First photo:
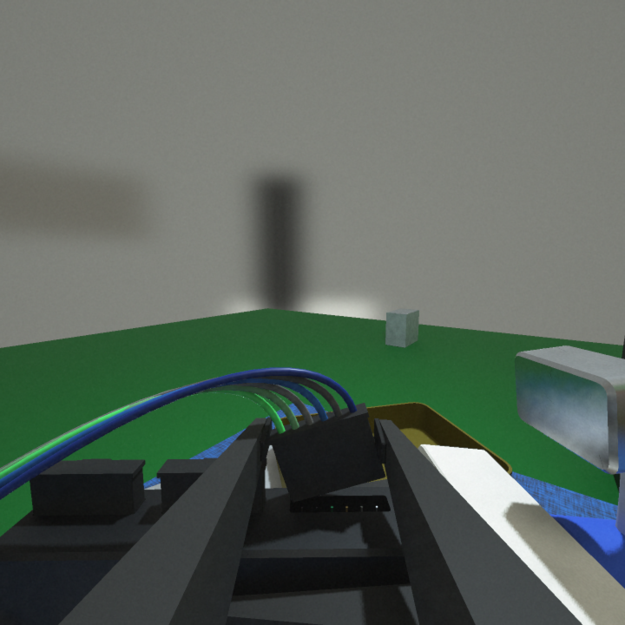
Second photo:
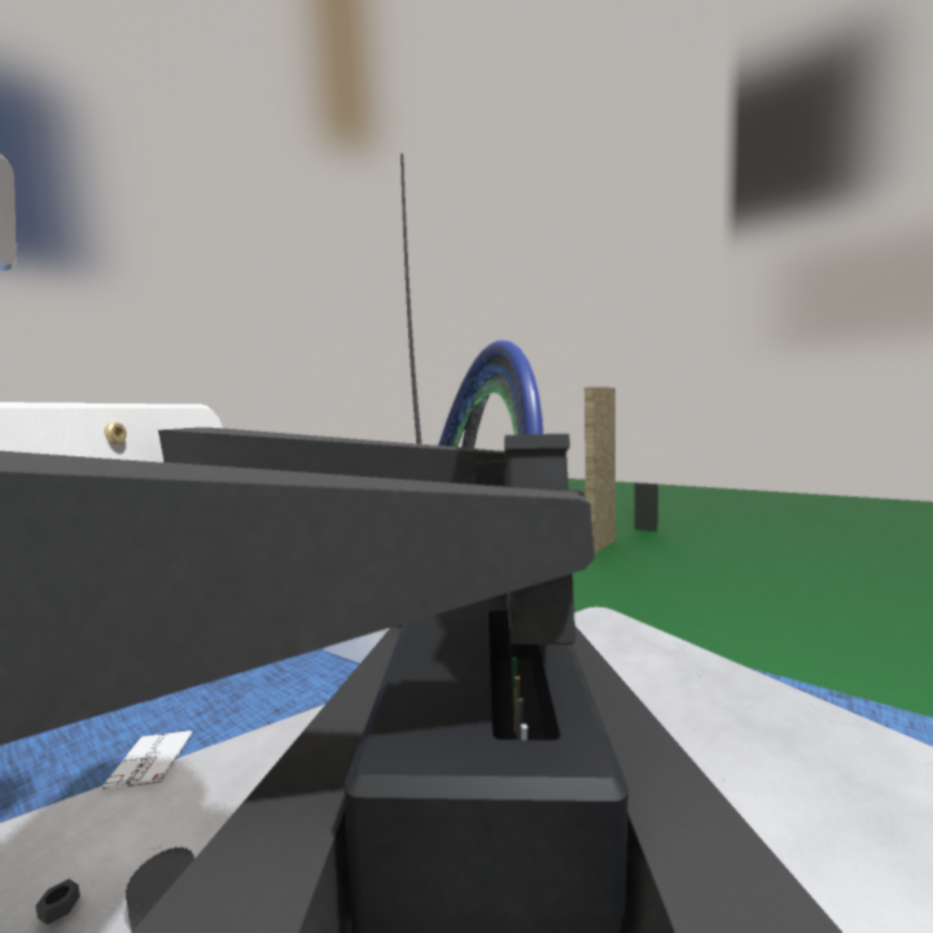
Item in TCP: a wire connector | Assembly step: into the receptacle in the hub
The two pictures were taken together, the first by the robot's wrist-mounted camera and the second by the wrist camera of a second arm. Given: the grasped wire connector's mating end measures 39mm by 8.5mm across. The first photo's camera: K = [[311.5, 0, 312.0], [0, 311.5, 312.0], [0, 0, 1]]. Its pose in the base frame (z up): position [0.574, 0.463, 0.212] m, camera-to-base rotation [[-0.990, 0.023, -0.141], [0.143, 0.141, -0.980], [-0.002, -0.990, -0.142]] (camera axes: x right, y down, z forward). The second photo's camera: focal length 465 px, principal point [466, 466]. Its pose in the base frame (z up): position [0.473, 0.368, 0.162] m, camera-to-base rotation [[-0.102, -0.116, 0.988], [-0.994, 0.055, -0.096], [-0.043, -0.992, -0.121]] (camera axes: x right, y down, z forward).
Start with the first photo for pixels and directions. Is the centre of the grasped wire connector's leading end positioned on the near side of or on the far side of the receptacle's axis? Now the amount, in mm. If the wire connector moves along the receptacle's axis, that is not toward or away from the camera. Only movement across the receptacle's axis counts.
Far side, 3.0 mm
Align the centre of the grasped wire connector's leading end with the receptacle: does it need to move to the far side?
No
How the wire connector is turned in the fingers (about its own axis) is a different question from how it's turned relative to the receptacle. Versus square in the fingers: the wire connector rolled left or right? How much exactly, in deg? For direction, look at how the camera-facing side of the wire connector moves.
0°
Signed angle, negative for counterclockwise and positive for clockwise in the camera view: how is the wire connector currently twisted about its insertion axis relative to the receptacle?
2°
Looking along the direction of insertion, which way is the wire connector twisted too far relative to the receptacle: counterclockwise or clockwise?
clockwise
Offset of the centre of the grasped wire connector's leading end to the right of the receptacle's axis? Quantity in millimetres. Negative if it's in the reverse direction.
-0.6
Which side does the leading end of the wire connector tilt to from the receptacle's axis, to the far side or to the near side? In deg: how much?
Far side, 2°
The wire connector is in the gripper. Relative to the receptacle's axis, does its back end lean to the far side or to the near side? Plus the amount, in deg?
Near side, 2°
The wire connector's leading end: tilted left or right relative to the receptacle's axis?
Right
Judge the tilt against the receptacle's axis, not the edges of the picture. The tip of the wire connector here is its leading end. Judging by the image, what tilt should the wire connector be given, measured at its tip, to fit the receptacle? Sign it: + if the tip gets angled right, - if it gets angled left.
-17°
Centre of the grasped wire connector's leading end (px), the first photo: [337, 483]
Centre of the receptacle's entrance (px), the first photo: [339, 503]
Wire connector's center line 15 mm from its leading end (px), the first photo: [327, 450]
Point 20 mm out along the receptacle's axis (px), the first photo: [339, 456]
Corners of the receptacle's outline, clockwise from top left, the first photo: [290, 496], [385, 495], [391, 511], [289, 512]
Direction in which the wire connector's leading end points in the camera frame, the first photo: [0.30, 0.95, 0.11]
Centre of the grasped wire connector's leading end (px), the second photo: [533, 622]
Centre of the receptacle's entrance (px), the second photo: [516, 659]
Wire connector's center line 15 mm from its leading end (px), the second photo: [531, 534]
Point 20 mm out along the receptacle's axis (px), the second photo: [516, 546]
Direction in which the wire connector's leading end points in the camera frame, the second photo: [0.01, 0.98, -0.18]
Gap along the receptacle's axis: 6.5 mm
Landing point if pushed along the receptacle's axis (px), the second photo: [533, 658]
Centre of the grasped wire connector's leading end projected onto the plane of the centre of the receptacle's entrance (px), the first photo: [337, 498]
